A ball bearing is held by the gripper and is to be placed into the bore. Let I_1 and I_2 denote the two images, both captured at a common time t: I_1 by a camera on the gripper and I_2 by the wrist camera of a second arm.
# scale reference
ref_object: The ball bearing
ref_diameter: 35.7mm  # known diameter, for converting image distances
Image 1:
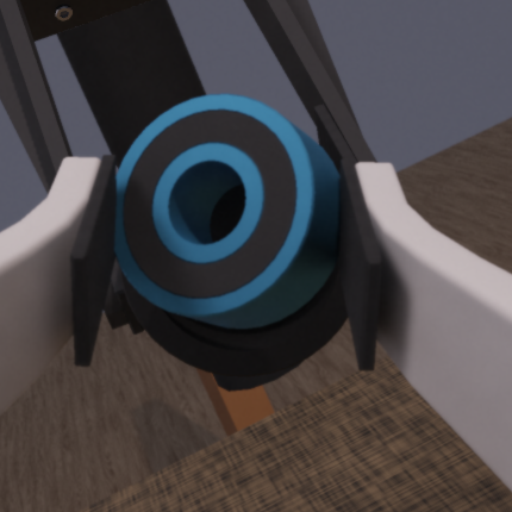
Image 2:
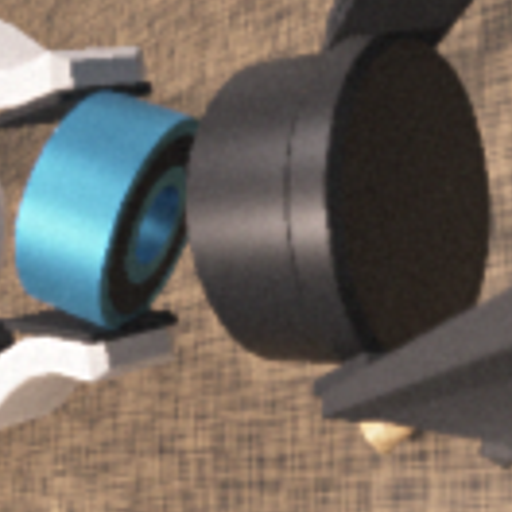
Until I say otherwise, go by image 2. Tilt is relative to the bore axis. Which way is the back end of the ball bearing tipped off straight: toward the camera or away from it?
The back end is tipped toward the camera.
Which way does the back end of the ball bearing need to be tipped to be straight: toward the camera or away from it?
The back end needs to be tipped away from the camera.
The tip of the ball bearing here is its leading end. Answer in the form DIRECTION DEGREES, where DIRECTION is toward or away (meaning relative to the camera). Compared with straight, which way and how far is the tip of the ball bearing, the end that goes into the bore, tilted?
away 21
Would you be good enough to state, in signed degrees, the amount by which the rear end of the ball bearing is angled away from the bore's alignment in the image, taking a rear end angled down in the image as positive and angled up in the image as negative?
-24°
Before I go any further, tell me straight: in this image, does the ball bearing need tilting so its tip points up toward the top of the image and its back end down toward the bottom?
Yes
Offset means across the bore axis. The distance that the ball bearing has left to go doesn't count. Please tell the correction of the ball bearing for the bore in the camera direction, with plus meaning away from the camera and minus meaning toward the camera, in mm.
+8.1 mm
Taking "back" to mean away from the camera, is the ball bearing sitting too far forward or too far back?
too far forward
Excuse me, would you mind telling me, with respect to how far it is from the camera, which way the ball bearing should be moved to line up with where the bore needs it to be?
Farther from the camera
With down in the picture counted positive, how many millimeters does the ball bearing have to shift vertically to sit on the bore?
-0.8 mm
